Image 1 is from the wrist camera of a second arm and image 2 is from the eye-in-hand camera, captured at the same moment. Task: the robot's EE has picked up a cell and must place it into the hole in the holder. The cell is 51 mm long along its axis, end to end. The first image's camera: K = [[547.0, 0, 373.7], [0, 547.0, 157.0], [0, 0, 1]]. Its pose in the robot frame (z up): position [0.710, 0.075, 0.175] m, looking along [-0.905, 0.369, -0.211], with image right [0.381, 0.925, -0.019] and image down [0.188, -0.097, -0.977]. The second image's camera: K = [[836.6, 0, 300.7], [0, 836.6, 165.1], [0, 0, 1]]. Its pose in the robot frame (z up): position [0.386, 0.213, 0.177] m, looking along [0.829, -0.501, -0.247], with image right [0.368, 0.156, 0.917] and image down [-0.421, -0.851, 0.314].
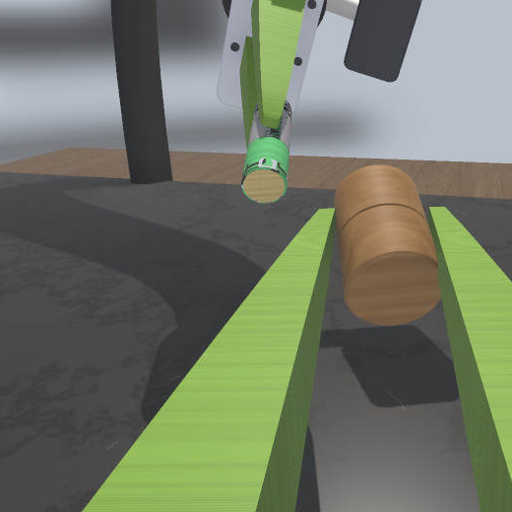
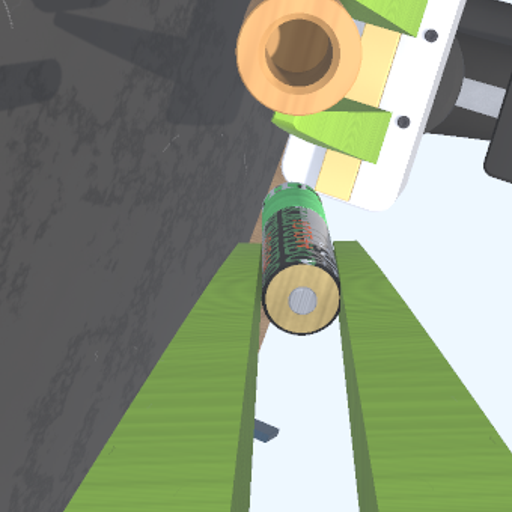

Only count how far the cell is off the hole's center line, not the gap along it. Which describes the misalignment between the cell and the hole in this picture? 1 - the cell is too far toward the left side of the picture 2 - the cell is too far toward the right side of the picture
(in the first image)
1
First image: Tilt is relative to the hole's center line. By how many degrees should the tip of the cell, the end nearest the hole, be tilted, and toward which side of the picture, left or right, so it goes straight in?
2° to the right
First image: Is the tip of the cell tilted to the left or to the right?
The tip is tilted to the left.
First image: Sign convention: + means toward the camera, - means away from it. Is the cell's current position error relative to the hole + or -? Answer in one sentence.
The error is +.
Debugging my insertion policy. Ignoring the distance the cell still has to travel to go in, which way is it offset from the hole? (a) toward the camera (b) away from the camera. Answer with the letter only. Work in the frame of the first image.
a
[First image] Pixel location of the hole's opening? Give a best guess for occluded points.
[375, 199]
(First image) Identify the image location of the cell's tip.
[264, 186]
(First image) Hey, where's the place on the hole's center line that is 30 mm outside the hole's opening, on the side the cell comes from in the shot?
[364, 151]
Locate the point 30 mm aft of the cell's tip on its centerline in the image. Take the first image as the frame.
[270, 137]
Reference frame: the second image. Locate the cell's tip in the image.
[292, 210]
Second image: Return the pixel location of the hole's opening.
[299, 54]
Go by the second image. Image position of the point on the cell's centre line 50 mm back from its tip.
[302, 299]
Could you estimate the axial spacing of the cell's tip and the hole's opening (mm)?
0.3 mm
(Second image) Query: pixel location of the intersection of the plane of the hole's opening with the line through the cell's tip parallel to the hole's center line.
[292, 210]
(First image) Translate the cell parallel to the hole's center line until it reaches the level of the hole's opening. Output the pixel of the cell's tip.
[264, 186]
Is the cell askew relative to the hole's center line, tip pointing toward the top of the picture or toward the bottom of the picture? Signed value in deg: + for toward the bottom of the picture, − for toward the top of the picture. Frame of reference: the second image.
2
